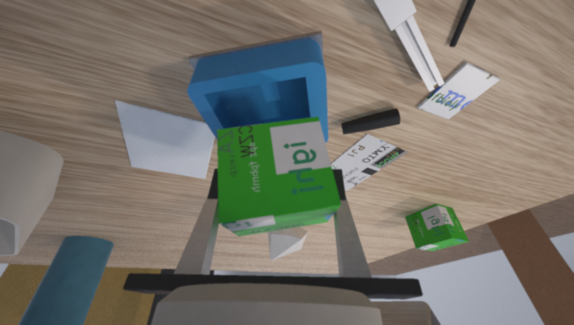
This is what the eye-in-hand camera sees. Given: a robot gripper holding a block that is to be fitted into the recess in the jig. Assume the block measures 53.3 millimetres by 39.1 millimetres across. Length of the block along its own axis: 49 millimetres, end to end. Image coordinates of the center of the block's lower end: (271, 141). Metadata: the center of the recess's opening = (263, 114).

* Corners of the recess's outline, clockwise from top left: (203, 94), (305, 76), (312, 131), (231, 143)
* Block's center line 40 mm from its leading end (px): (280, 206)
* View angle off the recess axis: 43°
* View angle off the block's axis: 59°
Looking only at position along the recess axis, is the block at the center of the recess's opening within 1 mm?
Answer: No
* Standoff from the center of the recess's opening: 14 mm
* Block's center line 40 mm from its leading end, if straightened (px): (270, 202)
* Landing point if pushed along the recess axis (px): (271, 125)
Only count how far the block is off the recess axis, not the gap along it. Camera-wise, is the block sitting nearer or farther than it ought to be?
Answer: farther
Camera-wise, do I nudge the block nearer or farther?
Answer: nearer
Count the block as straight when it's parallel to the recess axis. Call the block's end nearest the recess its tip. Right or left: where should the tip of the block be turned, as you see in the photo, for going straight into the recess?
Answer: right
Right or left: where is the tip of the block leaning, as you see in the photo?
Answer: left
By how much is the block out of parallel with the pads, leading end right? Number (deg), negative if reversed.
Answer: -10
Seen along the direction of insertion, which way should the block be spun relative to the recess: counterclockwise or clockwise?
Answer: It should be spun counterclockwise.
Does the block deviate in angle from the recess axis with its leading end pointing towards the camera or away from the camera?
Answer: Towards
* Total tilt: 12°
